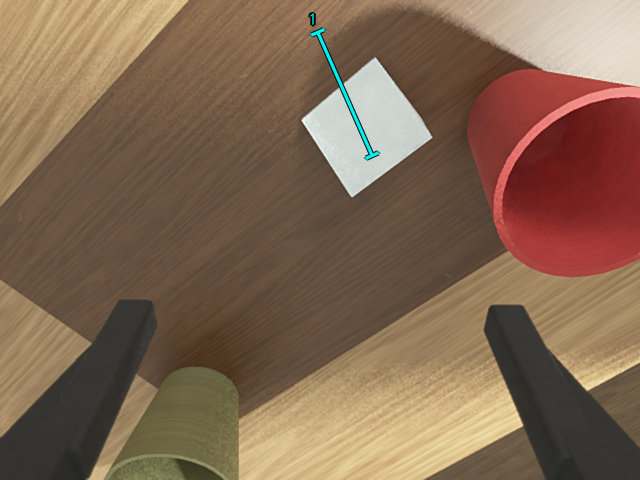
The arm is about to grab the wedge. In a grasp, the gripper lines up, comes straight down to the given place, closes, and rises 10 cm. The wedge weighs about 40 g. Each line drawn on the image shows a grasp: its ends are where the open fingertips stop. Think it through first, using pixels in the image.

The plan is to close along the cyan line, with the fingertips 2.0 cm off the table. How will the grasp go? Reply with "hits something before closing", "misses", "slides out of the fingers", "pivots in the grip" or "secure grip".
Open fingertips: (317, 32) and (372, 155)
Way in: a finger hits the wedge at (384, 172).
Answer: hits something before closing
